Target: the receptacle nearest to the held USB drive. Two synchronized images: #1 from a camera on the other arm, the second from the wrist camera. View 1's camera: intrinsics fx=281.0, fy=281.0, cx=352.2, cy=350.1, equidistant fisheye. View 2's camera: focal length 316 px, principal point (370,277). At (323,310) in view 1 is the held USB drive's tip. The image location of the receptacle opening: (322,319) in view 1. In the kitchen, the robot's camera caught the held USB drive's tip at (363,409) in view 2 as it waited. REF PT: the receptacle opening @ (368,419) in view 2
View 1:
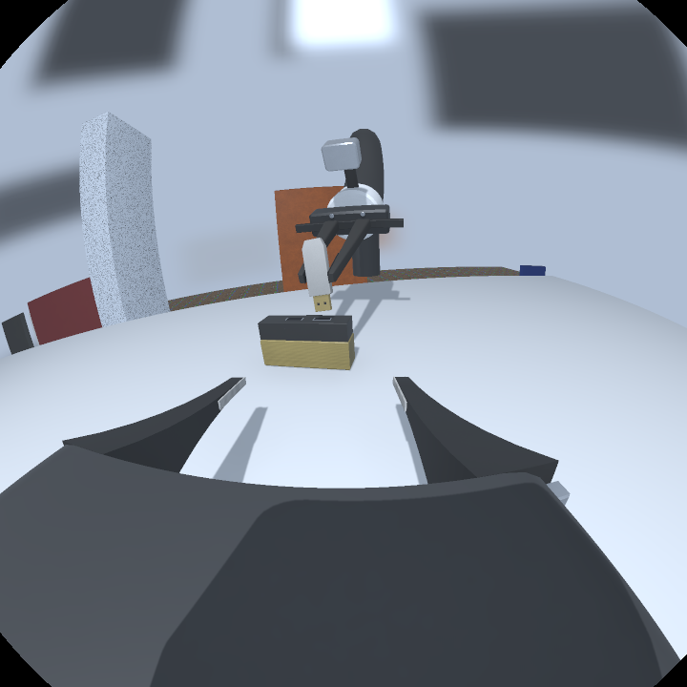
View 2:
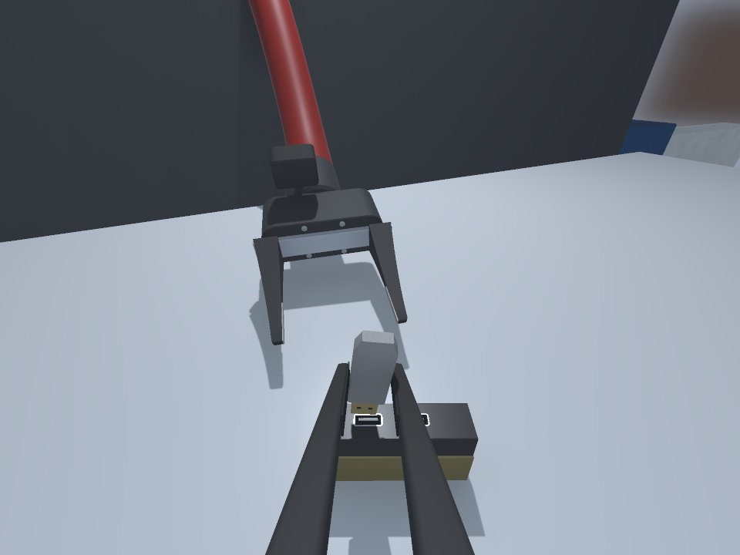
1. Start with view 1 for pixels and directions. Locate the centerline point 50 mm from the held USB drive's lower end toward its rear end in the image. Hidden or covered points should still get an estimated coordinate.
(313,244)

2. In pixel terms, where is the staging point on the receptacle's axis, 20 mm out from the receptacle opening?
(319,293)

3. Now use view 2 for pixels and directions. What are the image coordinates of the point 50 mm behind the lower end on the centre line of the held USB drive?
(376,343)

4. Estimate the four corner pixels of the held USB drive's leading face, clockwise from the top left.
(351,404), (375,406), (375,415), (350,413)

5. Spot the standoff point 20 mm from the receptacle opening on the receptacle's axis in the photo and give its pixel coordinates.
(367,393)

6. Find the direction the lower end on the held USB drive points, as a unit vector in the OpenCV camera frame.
[-0.11, 0.77, 0.63]

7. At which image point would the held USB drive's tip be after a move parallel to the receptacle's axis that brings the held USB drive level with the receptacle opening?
(363,418)

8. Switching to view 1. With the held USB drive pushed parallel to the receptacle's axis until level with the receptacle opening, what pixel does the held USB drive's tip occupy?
(324,319)

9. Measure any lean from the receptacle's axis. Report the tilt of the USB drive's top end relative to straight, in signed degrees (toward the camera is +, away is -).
-8.8°

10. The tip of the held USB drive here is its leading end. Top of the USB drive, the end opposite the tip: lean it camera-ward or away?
Camera-ward

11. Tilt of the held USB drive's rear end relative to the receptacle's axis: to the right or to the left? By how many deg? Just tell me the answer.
left, 4.0°

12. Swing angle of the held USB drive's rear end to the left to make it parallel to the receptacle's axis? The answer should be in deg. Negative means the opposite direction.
-4.0

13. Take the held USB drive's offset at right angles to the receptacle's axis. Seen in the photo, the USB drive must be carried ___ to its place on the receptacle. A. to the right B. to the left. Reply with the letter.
B

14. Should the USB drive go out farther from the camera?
Yes

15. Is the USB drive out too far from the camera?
No

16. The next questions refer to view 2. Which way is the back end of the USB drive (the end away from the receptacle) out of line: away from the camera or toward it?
Toward it

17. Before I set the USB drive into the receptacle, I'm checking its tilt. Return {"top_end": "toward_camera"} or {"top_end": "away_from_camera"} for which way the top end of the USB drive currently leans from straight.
{"top_end": "toward_camera"}
